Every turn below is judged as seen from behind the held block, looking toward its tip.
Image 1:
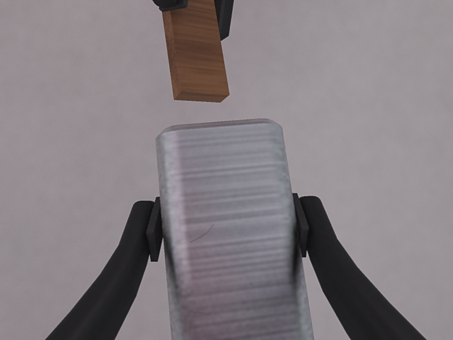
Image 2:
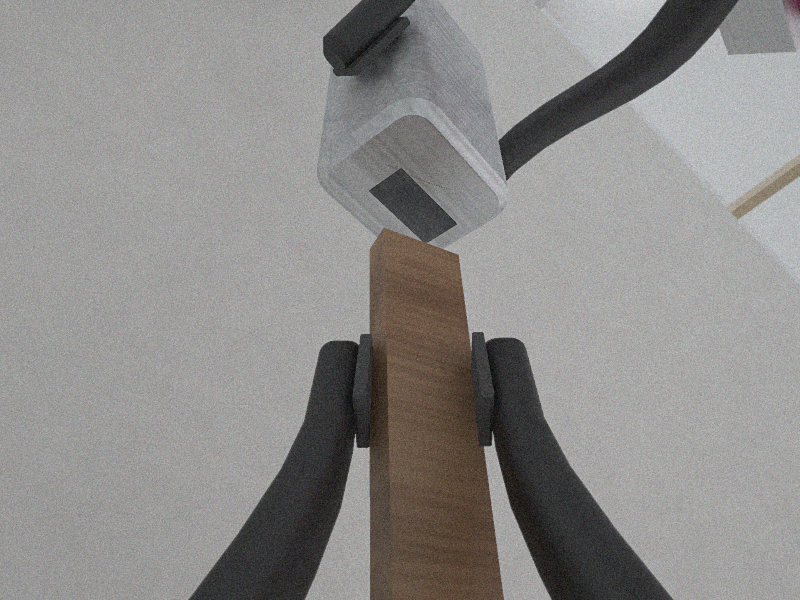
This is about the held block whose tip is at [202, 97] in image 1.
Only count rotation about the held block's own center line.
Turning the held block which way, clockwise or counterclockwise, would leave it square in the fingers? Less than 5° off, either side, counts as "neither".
Counterclockwise
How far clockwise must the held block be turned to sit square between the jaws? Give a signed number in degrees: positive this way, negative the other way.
-29
